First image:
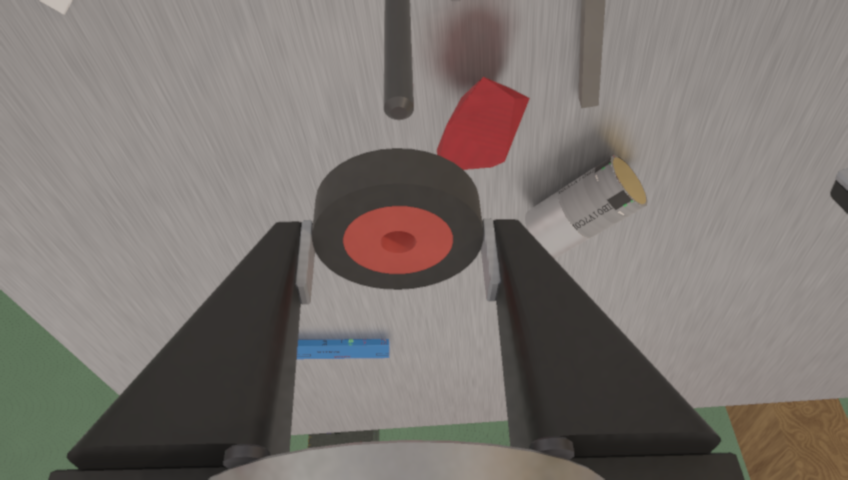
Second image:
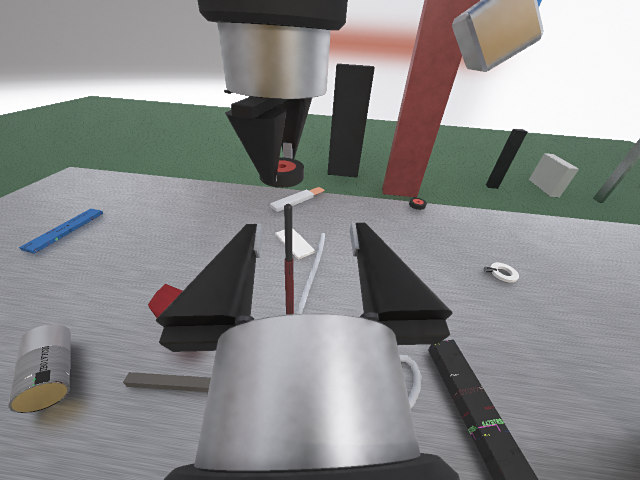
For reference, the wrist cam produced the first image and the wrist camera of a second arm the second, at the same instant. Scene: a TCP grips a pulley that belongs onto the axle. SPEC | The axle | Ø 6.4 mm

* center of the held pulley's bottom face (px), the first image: (397, 204)
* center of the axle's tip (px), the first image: (398, 113)
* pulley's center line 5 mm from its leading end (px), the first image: (398, 224)
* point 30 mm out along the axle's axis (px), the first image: (400, 224)
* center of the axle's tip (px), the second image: (288, 204)
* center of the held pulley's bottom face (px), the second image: (281, 178)
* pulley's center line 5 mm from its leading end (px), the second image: (281, 171)
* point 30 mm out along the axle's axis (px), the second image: (287, 167)
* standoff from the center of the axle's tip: 21.3 mm
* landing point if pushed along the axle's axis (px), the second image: (282, 203)
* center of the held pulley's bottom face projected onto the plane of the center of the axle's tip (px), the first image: (396, 129)
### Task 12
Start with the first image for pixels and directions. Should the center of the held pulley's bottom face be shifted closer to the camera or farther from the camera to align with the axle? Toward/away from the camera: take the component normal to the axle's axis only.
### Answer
closer
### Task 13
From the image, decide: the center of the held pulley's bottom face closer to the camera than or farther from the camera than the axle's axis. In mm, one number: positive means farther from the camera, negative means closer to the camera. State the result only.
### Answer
4.5
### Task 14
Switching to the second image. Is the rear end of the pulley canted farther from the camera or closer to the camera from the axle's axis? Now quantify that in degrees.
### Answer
0 deg
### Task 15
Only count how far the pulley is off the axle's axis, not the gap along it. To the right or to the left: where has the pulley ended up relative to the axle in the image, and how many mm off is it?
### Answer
To the left, 4.1 mm
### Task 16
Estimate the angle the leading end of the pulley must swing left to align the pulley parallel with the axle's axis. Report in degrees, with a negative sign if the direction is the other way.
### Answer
0
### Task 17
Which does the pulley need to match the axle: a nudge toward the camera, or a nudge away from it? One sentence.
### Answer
It needs a nudge toward the camera.
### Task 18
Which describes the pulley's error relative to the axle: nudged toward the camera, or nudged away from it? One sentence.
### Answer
It's nudged away from the camera.
